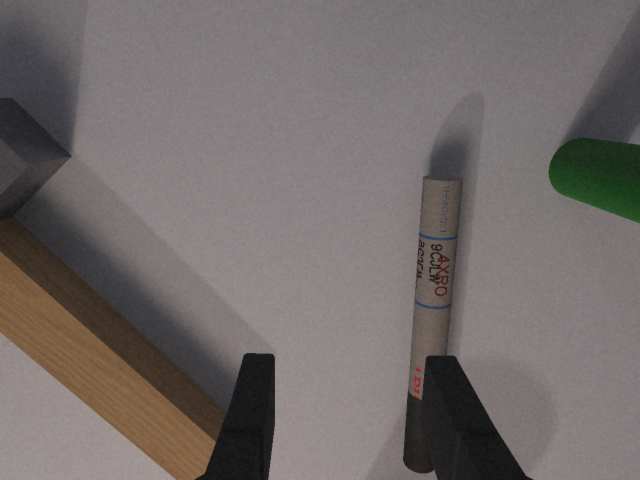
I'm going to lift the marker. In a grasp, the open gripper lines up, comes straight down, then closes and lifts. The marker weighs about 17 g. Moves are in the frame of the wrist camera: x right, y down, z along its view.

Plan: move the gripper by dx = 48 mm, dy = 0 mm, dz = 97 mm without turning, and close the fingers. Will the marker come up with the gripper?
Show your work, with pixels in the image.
Open fingertips: [399, 322] and [480, 323]
Their height above the table: 4 mm
Way in: clear.
The fingers overlap it by 12 mm from their tips.
Width at the pads: 15 mm
Once gripped, the pads press on it head-on.
Weight: about 17 g
Center of mass: [430, 333], 3 mm horizontally from the middle of where it's gripped
The pads can hold that.
Answer: Yes

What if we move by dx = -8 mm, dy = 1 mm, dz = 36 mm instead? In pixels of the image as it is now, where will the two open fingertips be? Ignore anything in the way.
[260, 358] and [373, 359]

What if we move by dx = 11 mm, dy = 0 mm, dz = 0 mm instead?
[317, 389] and [464, 391]
